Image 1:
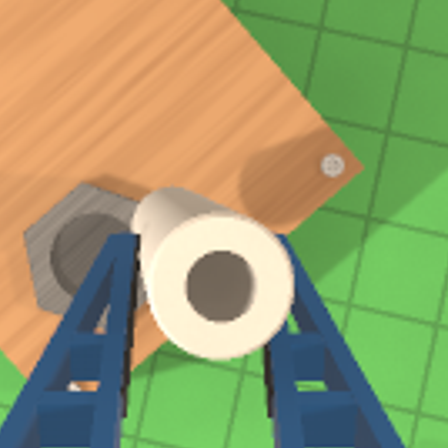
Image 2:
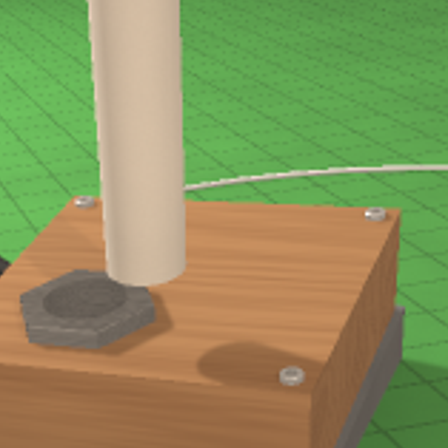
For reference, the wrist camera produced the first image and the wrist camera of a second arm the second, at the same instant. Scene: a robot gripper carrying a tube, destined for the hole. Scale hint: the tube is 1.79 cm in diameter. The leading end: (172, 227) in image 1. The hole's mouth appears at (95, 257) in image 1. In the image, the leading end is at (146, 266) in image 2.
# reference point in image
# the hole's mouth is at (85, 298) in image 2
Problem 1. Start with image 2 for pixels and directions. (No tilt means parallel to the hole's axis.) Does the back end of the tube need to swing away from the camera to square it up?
Yes
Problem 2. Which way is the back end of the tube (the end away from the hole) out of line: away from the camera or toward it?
Toward it
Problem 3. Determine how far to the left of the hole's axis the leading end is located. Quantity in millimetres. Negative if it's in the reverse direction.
-14.9
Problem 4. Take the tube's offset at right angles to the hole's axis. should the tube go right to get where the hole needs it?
no
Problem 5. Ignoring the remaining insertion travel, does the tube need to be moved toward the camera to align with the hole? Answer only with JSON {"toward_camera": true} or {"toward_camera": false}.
{"toward_camera": false}
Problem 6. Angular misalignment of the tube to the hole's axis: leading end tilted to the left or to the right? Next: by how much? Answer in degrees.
1° left
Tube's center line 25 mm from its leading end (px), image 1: (179, 235)
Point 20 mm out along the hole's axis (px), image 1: (90, 267)
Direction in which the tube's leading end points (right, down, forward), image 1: [-0.08, -0.02, 1.00]
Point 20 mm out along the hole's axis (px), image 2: (76, 220)
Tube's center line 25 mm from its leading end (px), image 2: (141, 160)
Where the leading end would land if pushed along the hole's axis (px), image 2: (150, 315)
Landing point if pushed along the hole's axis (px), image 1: (172, 223)
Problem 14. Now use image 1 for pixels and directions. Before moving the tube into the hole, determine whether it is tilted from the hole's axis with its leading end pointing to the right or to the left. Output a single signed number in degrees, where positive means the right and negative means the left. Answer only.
-3
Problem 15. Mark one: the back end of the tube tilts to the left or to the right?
right
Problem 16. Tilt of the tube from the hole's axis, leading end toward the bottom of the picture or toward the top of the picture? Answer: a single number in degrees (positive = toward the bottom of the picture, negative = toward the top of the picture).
0
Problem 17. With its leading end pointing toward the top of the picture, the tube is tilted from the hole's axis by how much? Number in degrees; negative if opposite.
0
